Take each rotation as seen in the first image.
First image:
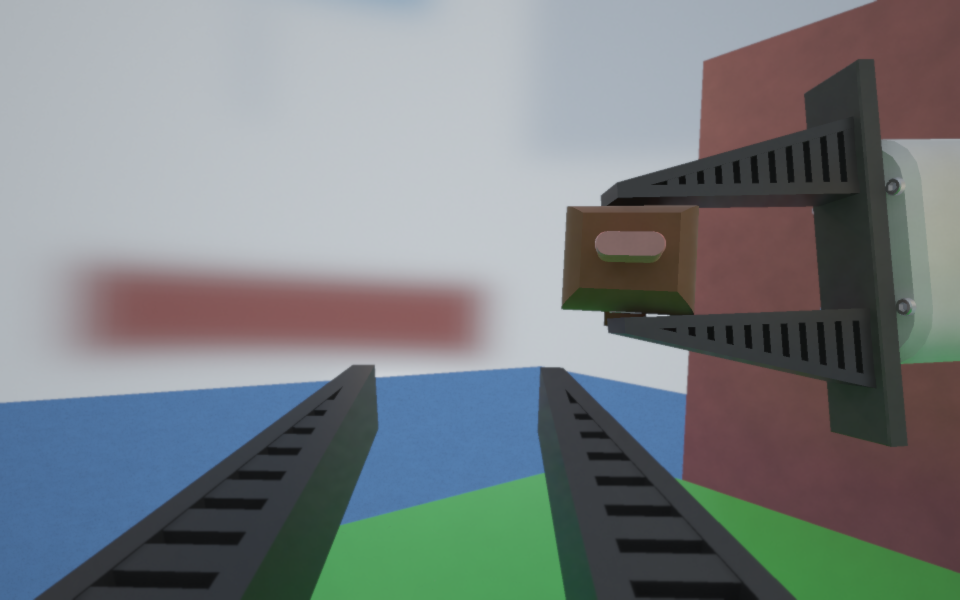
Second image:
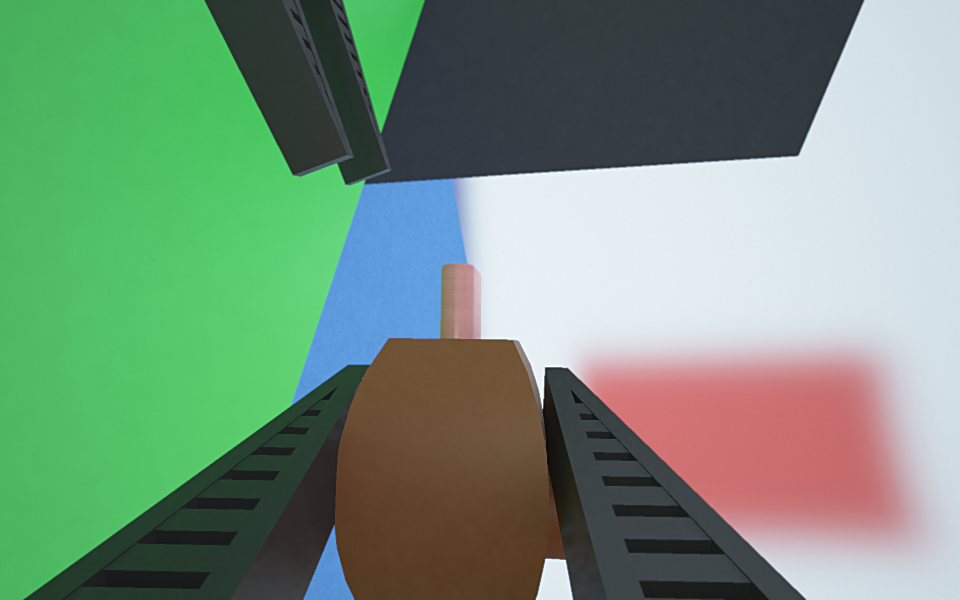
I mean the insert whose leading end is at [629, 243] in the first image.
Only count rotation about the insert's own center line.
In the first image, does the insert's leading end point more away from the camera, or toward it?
toward
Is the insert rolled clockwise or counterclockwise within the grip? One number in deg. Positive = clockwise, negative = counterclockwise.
6
